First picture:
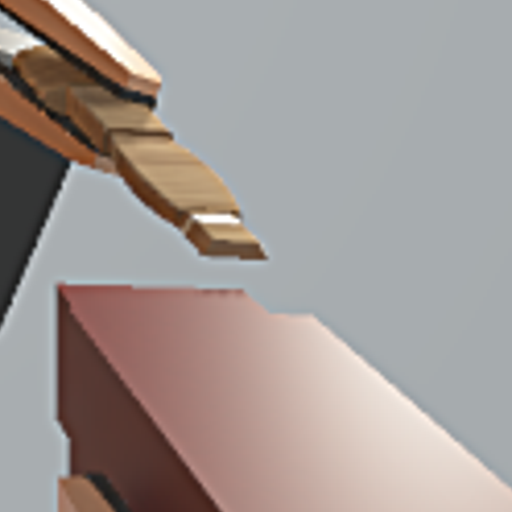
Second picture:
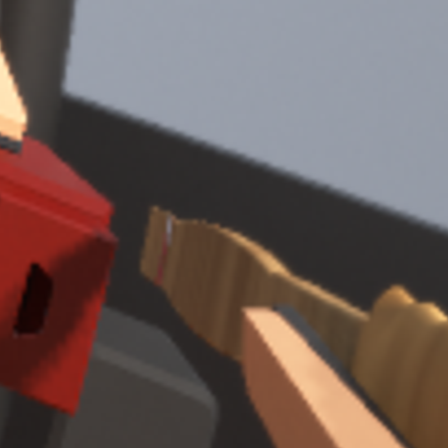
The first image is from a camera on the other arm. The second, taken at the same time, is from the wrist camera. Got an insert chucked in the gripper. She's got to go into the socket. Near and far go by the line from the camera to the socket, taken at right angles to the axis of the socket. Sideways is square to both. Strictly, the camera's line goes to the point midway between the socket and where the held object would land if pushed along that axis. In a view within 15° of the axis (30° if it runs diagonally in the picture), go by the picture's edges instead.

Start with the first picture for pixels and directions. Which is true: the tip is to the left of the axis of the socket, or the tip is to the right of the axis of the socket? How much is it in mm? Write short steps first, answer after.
Tip at [235, 249], socket at [146, 351]
Gap along the axis ≈ 4.4 mm
Pushed straight in, it lands at [262, 273]
Its miss has a component of 137.8 px right
Scale that way ≈ 12.12 px/mm
Offset = 137.8 / 12.12 = 11.4 mm
Final answer: Right, 11.4 mm
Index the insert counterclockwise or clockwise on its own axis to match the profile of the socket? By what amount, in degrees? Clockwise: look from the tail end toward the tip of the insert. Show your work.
Across its tip, its midline runs from [202, 247] to [268, 252]
Matched to the socket, that would run from [202, 248] to [268, 251]
So it's rolled about 1° counterclockwise
Final answer: Clockwise, 1 degree
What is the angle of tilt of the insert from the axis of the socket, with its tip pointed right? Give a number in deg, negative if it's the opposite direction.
-4
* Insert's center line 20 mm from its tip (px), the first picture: [145, 152]
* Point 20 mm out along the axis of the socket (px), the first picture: [58, 244]
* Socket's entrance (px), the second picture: [35, 302]
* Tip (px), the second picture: [154, 241]
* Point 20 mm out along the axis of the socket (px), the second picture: [106, 399]
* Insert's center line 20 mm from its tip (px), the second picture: [270, 319]
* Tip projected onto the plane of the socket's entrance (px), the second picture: [137, 226]
